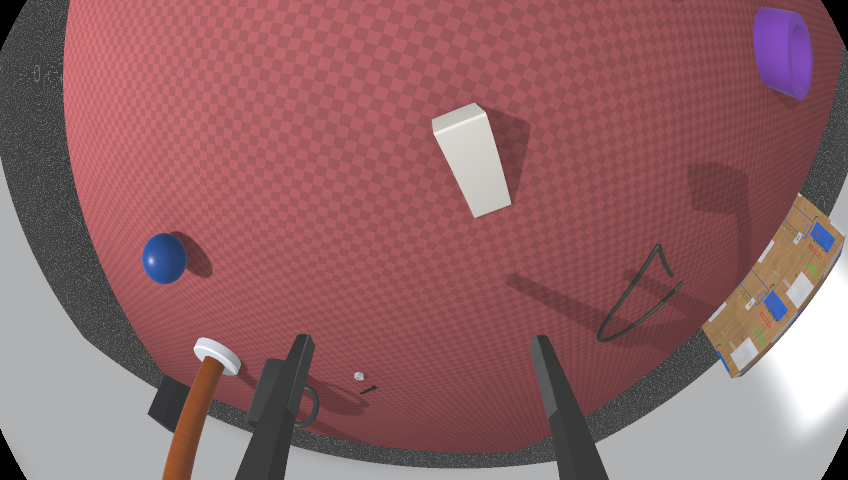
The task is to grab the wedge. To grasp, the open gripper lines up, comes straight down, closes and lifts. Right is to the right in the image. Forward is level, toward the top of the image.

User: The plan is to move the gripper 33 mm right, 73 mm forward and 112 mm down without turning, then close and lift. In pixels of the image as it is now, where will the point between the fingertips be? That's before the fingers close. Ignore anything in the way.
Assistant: (474, 122)

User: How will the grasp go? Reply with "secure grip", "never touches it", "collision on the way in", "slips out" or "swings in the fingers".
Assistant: secure grip
